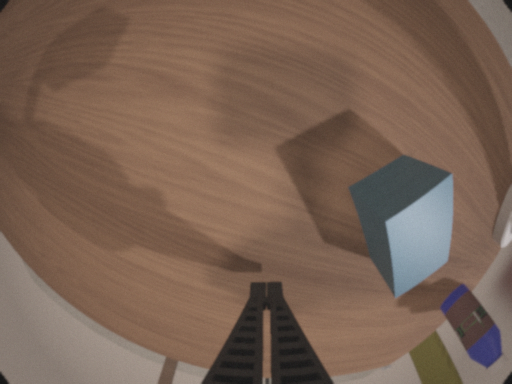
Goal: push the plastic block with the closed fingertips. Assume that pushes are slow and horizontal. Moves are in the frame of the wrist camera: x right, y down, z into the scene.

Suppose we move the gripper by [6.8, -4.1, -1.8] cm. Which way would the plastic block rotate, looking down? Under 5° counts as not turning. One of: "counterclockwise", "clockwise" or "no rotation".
clockwise

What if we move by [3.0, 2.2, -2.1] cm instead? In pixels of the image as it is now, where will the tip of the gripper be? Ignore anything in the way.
[321, 331]

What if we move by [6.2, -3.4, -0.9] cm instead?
[378, 226]

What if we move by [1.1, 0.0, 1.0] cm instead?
[282, 277]

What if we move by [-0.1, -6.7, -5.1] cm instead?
[275, 141]

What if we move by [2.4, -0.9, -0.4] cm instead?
[310, 272]

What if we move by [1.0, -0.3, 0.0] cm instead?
[283, 280]
